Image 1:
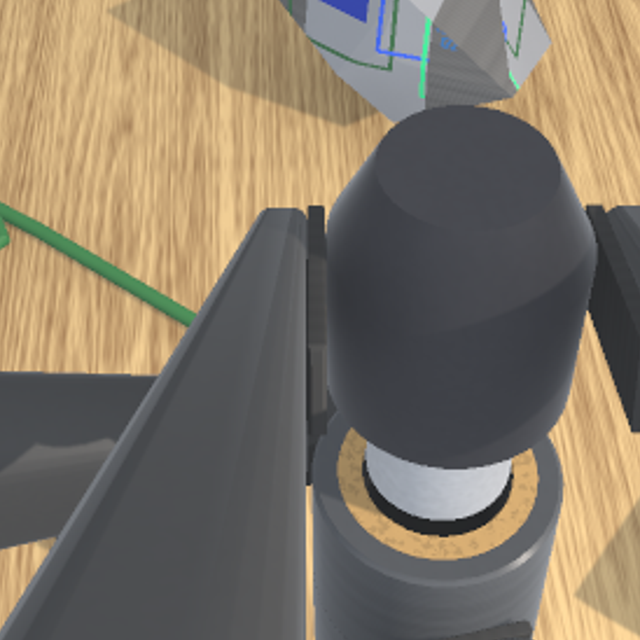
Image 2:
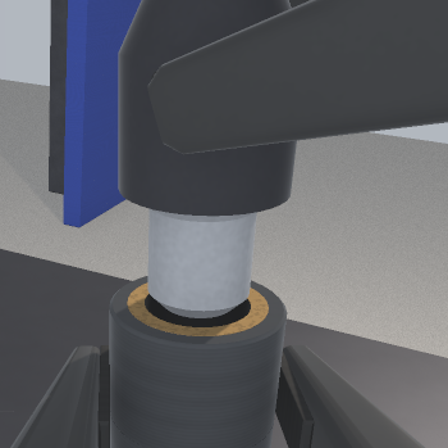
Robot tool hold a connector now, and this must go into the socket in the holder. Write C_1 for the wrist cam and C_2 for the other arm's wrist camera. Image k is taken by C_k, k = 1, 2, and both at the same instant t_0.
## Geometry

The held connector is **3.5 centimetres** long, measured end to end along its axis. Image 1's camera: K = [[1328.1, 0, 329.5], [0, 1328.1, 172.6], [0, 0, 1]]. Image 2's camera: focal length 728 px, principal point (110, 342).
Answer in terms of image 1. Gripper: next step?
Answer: It's lined up and straight, so guide it straight in.
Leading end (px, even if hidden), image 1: (436, 469)
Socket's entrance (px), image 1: (437, 470)
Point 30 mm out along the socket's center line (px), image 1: (462, 221)
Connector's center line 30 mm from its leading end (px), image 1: (462, 219)
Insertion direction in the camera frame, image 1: [0.00, 0.73, 0.69]
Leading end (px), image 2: (197, 302)
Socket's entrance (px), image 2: (197, 303)
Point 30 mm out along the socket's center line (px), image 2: (212, 34)
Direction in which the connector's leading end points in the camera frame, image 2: [0.01, 0.88, 0.48]
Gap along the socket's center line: 0.2 mm
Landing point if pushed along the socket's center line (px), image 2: (197, 303)
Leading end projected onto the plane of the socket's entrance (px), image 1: (436, 470)
